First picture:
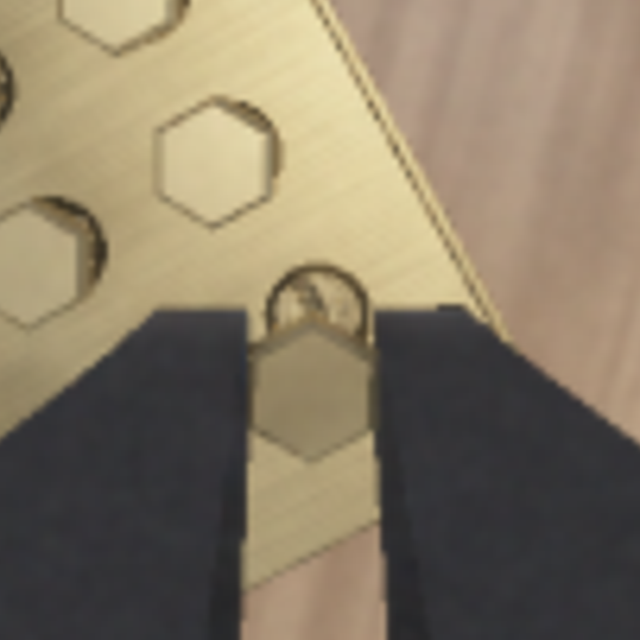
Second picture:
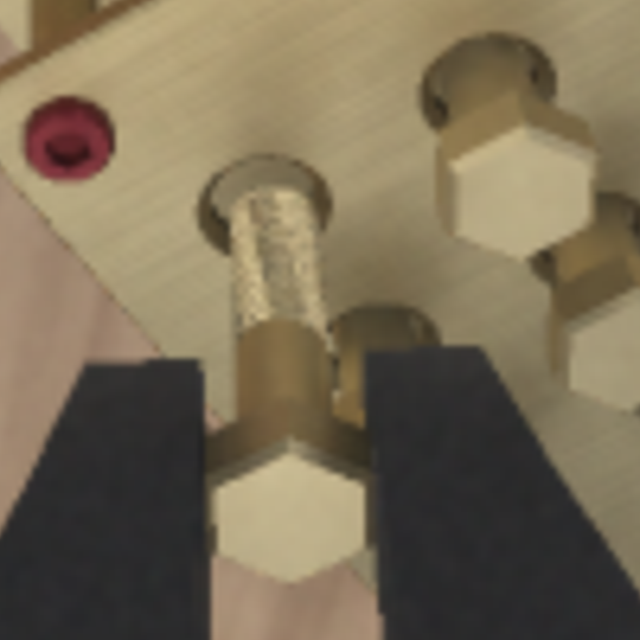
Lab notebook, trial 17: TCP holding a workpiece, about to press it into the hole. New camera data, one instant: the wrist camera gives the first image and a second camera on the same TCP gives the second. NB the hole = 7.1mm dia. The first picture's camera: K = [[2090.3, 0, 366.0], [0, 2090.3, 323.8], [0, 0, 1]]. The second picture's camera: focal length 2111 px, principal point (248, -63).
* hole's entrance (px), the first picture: (318, 316)
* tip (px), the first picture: (310, 310)
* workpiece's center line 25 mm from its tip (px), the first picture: (311, 382)
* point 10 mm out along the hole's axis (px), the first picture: (310, 334)
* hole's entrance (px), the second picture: (264, 209)
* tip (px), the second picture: (274, 219)
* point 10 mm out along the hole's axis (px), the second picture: (279, 309)
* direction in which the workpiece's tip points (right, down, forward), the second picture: [-0.02, -0.46, 0.89]
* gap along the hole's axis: 0 mm
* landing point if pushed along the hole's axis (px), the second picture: (274, 215)
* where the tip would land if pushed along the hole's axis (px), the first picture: (310, 310)
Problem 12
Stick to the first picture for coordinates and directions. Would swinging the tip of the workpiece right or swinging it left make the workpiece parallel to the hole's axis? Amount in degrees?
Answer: right, 4 degrees
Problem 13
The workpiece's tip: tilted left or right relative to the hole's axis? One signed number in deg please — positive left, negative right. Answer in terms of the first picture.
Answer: 4
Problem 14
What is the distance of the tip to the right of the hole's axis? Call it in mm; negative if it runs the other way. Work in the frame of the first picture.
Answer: -1
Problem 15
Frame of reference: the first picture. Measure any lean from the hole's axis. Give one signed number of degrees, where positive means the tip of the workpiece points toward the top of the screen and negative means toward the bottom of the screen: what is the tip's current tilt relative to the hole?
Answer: 4
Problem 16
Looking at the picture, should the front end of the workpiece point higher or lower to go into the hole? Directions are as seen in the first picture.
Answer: lower
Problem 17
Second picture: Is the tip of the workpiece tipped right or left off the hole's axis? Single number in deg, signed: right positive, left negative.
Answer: 4
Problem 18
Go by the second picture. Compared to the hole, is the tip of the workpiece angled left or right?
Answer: Right.
